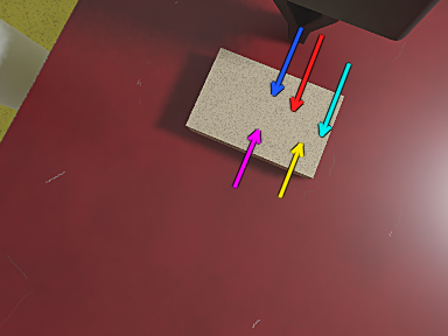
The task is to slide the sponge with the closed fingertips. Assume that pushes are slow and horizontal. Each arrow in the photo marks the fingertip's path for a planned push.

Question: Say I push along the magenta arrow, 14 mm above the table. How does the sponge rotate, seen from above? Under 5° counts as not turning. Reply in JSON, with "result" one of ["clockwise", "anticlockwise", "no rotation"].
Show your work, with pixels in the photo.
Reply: The push goes from [235, 186] to [257, 131].
In the photo, it goes mostly up.
The center of mass is at [265, 114].
The push's line passes through the center of mass.
Pushing up, through the center of mass, slides it with almost no turn.
Answer: {"result": "no rotation"}
